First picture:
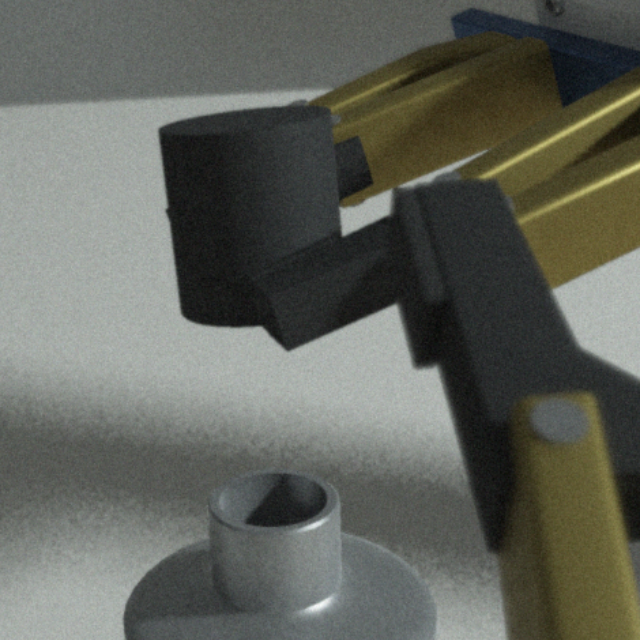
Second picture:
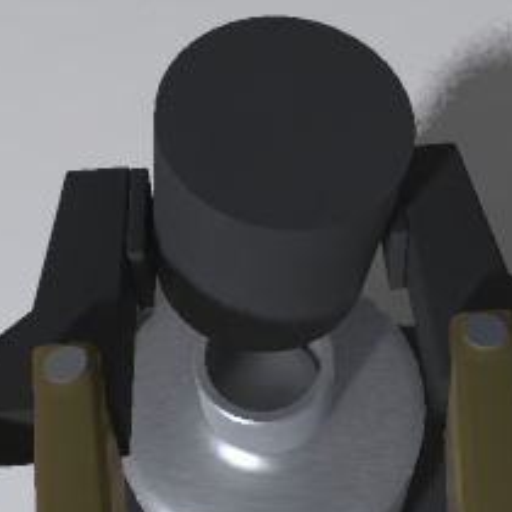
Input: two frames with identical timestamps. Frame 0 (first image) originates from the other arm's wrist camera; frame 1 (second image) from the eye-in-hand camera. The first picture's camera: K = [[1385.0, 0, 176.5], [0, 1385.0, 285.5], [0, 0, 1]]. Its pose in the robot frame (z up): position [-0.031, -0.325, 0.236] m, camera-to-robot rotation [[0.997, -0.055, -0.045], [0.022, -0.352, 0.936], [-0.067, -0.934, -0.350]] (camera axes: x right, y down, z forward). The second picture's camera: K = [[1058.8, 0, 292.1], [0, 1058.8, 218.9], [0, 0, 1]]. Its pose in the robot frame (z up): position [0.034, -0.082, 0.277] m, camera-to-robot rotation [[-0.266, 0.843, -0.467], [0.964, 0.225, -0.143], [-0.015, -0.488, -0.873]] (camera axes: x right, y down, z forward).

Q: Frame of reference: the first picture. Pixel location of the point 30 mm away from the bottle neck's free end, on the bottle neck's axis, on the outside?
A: (265, 344)

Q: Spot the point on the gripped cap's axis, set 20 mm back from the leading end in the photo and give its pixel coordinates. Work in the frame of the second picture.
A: (275, 174)

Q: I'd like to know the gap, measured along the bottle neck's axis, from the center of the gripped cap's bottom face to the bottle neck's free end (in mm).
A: 37 mm

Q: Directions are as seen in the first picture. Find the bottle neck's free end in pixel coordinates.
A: (273, 499)

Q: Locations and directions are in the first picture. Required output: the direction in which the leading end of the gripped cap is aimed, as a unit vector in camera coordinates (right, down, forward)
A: [0.12, 0.96, 0.24]

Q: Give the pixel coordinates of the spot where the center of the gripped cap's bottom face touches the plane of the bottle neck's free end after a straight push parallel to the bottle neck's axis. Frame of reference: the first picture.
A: (273, 495)

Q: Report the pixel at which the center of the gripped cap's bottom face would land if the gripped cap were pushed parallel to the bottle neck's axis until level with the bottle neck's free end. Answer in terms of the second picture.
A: (270, 357)

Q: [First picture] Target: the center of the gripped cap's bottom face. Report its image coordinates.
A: (264, 304)

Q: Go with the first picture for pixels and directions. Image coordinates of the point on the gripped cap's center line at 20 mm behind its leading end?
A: (251, 188)

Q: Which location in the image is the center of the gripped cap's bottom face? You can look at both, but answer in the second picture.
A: (261, 255)

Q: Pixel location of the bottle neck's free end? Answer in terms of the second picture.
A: (263, 355)

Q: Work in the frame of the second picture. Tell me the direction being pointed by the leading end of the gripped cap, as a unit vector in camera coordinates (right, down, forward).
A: [-0.11, 0.50, 0.86]

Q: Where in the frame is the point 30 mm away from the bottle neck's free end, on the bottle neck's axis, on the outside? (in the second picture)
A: (254, 275)

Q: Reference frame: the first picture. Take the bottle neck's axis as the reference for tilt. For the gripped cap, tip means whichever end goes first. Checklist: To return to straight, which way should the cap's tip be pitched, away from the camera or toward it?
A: The tip should be pitched 7° away from the camera.

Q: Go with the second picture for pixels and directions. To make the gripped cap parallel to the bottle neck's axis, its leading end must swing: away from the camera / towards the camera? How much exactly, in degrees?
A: away, 1 degree

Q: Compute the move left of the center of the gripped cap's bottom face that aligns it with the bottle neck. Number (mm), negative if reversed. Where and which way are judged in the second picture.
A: 1

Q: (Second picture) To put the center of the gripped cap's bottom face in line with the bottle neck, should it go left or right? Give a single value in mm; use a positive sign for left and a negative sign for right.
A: 1
